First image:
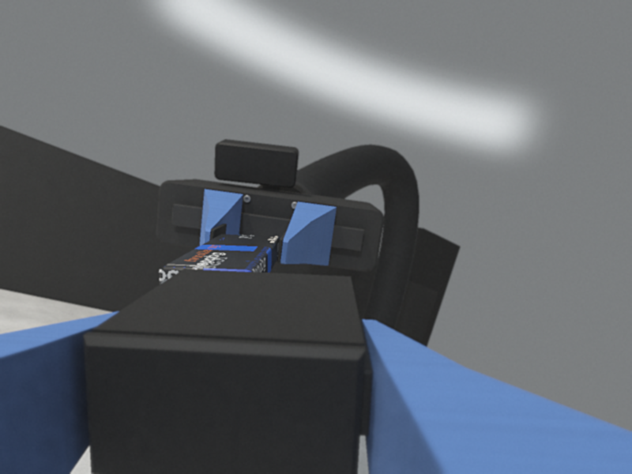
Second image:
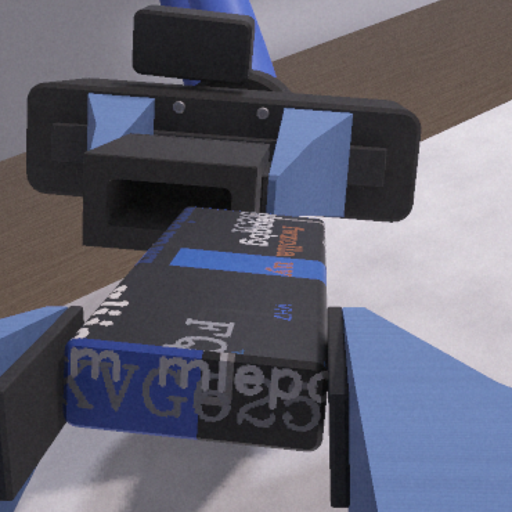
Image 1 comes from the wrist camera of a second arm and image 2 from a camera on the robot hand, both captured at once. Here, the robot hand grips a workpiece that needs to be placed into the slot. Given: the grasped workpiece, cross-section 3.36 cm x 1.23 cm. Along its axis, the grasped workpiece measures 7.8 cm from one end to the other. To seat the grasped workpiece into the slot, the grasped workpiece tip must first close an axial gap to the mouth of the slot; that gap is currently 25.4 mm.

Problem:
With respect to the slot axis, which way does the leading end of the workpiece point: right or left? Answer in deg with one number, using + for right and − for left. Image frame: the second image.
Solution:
0
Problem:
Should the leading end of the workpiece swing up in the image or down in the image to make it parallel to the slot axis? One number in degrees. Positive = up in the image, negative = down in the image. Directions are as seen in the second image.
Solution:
0
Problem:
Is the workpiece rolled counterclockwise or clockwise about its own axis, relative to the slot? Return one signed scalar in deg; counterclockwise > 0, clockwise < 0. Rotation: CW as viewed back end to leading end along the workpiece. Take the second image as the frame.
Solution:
-1
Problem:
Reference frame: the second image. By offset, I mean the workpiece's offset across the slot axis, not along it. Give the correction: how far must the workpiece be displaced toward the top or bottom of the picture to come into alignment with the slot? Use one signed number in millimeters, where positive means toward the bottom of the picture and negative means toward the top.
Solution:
-1 mm
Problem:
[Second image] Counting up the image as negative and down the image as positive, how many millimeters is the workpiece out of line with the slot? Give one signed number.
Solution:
+1 mm
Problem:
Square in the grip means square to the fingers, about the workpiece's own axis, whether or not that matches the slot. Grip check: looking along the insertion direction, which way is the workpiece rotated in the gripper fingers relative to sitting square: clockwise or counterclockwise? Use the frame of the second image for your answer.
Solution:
Clockwise
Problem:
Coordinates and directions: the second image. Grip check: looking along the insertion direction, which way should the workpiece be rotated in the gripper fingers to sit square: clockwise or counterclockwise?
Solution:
Counterclockwise
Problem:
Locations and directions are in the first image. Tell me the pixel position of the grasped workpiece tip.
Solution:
(205, 285)
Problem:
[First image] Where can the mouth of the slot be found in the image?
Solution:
(266, 316)
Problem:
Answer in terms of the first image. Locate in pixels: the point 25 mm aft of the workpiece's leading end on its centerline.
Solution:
(224, 269)
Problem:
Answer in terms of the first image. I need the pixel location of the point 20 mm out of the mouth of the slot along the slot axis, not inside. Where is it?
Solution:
(275, 295)
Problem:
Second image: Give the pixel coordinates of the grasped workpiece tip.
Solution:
(252, 237)
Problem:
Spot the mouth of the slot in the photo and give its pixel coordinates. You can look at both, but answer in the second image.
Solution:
(167, 207)
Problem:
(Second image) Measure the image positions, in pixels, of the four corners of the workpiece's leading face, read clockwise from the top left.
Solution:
(186, 208), (322, 221), (318, 265), (183, 252)
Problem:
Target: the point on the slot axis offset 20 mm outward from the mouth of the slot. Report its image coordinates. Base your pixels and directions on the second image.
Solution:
(150, 224)
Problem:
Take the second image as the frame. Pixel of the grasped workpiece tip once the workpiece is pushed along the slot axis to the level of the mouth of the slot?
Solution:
(261, 213)
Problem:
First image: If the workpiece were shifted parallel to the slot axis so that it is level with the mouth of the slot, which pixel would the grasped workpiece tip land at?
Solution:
(178, 310)
